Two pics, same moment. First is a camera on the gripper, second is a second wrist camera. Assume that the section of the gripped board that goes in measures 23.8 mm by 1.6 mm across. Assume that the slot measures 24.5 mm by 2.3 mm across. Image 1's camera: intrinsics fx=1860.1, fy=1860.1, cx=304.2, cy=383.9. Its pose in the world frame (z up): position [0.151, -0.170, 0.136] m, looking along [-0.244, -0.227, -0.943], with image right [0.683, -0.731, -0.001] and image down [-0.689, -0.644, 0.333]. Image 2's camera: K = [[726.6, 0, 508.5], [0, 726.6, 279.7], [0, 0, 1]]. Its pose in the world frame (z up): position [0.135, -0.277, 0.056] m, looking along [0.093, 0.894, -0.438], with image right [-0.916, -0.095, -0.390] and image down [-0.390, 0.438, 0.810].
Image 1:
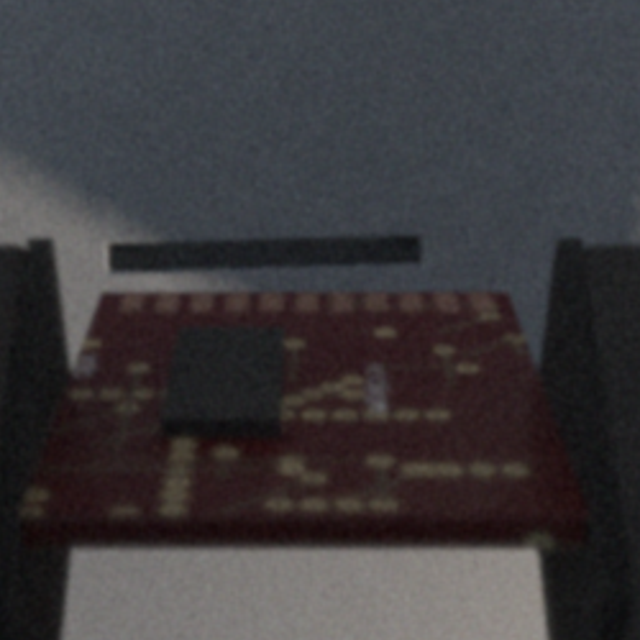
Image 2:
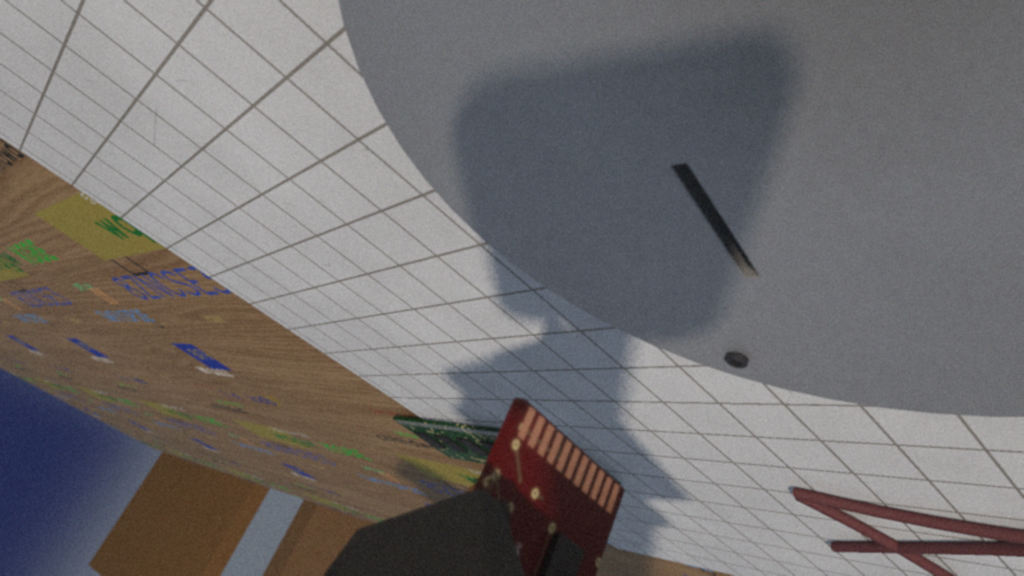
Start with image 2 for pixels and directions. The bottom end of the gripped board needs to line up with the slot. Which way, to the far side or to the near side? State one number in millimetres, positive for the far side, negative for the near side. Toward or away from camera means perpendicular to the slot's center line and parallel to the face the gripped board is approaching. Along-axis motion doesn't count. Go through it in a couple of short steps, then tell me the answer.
Image 2: leading end at (574, 445), slot at (717, 225)
Image 1: leading end at (304, 304), slot at (263, 254)
Let g be the gap along the axis, d the offset away from image 2's camera, and s the offset to the right in image 2
s ≈ -7.5 mm
In image 2 it looks 29.9 mm out along the axis: 0.81 g + 0.59 d + 0.03 s = 29.9
In image 1 it looks 2.6 mm across the axis (right is positive): -0.86 d - 0.52 s = 2.6
Solving: g = 36.1 mm, d = 1.5 mm
Answer: -1.5
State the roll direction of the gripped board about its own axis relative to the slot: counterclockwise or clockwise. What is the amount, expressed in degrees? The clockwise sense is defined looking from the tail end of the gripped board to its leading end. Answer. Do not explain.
clockwise, 2 degrees
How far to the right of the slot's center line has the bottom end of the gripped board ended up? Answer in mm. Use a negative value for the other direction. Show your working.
Leading end at (574, 445), slot at (717, 225)
Gap along the axis ≈ 36.1 mm
Pushed straight in, it lands at (663, 214)
Its miss has a component of 55.0 px left
Scale that way ≈ 7.31 px/mm
Offset = 55.0 / 7.31 = 7.5 mm
Answer: -7.5
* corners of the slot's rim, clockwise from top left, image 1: (106, 244), (420, 235), (420, 264), (108, 273)
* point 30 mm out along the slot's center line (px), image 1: (253, 381)
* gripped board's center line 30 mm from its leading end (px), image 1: (304, 506)
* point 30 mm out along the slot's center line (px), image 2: (651, 420)
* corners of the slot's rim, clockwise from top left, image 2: (670, 166), (686, 163), (759, 277), (744, 277)
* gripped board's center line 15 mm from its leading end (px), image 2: (526, 568)
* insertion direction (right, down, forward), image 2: [0.39, -0.81, 0.44]
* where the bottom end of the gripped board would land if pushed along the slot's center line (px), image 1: (305, 167)
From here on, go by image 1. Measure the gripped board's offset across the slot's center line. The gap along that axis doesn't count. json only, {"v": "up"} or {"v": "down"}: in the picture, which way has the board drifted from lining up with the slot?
{"v": "up"}
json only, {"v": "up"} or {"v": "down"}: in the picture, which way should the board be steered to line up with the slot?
{"v": "down"}
